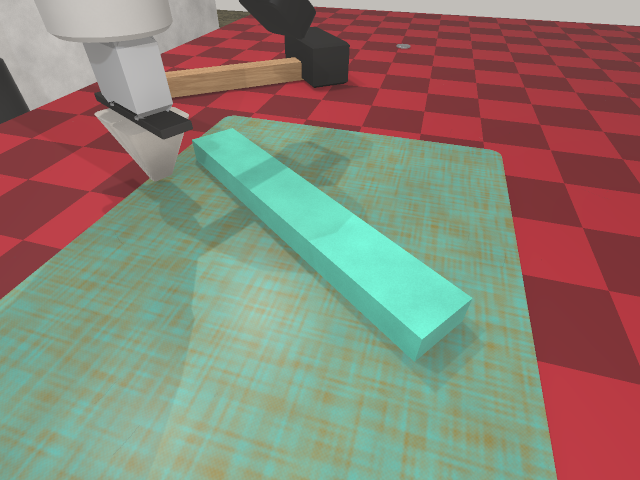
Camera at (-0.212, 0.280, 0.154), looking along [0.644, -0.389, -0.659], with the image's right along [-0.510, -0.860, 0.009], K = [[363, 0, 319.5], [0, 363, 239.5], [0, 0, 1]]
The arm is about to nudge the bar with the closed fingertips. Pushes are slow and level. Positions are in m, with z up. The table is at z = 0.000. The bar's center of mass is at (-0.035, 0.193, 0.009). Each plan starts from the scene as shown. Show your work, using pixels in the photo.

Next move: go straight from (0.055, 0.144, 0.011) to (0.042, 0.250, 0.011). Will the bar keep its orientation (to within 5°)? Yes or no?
Center of mass: (295, 209)
Path: (296, 138) to (179, 176)
Looking along the push, its line passes 0.084 m right of the center of mass.
Pushing on the right turns it counterclockwise.
Answer: No

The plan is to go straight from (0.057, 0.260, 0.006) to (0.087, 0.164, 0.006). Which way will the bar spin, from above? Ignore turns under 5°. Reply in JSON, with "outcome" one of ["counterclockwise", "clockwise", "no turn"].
Center of mass: (295, 209)
Path: (162, 177) to (262, 135)
Looking along the push, its line passes 0.108 m left of the center of mass.
Pushing on the left turns it clockwise.
Answer: {"outcome": "clockwise"}
